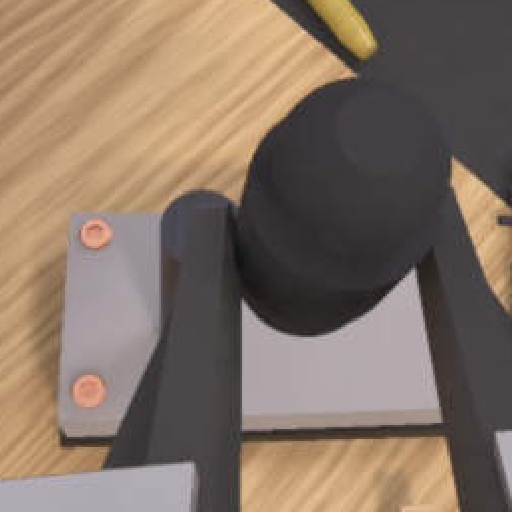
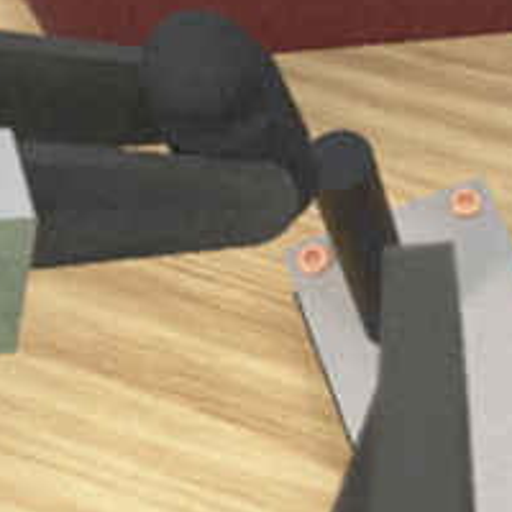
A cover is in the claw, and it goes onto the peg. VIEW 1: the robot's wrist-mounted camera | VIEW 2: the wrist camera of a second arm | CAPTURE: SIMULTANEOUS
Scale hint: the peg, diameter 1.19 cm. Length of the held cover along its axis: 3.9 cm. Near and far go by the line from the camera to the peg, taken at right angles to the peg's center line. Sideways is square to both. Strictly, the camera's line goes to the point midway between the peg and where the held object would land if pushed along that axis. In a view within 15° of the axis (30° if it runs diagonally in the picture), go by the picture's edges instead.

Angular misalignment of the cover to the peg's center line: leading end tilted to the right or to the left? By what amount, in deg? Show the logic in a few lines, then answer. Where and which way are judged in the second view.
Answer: Leading end at [265, 184]
30 mm back along its center line: [203, 73]
If it were straight, that would be at [216, 67]
The difference has a component of 13.9 px to the left
At about 7.44 px/mm, that's 13.9 / 7.44 = 1.9 mm
Its rear end leans asin(1.9 / 30) = 4° that way, so its leading end points to the right
Answer: right, 4°
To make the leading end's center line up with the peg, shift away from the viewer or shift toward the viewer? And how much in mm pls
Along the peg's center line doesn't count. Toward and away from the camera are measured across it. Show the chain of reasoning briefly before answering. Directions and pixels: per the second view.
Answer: The second view: leading end at [265, 184], peg at [338, 159]
The first view: leading end at [304, 268], peg at [203, 228]
Let g be the gap along the axis, d the offset away from the second view's camera, and s the offset to the right in the second view
s ≈ -12.0 mm
In the second view it looks -0.1 mm out along the axis: 0.57 g + 0.82 d + 0.03 s = -0.1
In the first view it looks 12.5 mm across the axis (right is positive): -0.99 d - 0.1 s = 12.5
Solving: g = 16.9 mm, d = -11.4 mm
Answer: away, 11.4 mm
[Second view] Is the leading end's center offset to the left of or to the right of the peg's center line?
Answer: left
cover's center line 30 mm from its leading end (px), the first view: [358, 173]
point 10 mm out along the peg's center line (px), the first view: [207, 198]
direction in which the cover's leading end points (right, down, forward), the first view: [-0.23, 0.31, 0.92]
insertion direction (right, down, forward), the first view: [-0.22, 0.37, 0.90]
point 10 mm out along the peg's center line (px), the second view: [326, 125]
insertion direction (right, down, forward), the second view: [0.05, 0.45, 0.89]
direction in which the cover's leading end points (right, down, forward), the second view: [0.10, 0.42, 0.90]
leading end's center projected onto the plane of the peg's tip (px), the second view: [289, 239]
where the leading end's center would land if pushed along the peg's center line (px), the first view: [286, 309]
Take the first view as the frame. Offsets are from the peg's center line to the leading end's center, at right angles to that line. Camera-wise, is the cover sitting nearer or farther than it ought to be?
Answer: nearer
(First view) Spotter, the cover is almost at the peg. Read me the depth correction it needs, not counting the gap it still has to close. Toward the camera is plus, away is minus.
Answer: -8.8 mm
